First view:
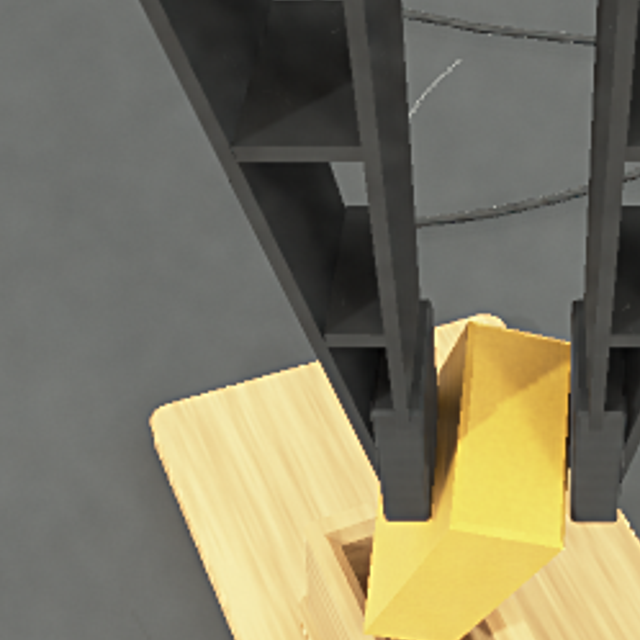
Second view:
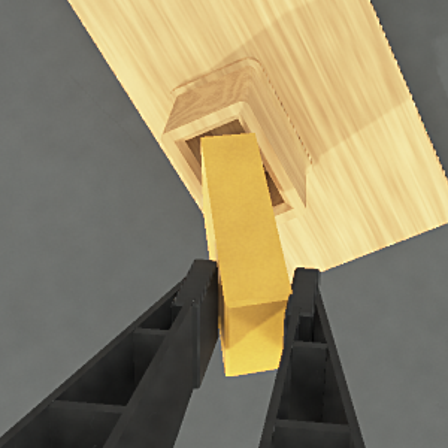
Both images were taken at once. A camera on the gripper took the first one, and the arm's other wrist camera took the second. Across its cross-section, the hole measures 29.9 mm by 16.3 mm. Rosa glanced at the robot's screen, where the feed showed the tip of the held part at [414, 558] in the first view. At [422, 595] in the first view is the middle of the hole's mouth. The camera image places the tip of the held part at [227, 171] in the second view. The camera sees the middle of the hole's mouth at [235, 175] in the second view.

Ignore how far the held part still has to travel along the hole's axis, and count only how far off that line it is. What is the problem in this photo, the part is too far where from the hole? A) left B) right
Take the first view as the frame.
A
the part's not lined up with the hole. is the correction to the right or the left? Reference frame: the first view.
to the right
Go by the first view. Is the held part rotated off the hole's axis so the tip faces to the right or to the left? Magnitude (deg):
12° left
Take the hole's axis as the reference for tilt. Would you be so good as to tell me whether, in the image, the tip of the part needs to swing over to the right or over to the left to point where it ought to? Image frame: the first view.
It needs to swing 12° over to the right.
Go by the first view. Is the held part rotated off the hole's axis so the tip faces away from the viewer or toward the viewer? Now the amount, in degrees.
14° away
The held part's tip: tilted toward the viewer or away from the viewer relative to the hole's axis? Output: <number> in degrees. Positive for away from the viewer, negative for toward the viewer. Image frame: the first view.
14
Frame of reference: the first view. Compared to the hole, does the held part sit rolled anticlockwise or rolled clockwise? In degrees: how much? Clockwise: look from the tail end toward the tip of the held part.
27° clockwise
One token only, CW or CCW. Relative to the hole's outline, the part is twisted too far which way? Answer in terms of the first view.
CW
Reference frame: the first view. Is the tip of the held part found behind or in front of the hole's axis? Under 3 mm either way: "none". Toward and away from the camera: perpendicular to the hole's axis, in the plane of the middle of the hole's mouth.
behind
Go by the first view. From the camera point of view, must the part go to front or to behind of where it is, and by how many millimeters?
To front, 4 mm
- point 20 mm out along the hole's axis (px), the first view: [428, 526]
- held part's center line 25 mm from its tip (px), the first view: [455, 507]
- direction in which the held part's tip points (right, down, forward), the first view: [-0.30, 0.30, 0.91]
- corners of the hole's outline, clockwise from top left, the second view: [183, 144], [237, 121], [284, 205], [234, 226]
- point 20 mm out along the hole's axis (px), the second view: [229, 215]
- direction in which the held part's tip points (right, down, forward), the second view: [-0.25, -0.64, 0.73]
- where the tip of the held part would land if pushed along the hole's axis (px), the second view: [229, 163]
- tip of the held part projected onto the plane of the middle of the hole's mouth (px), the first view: [413, 573]
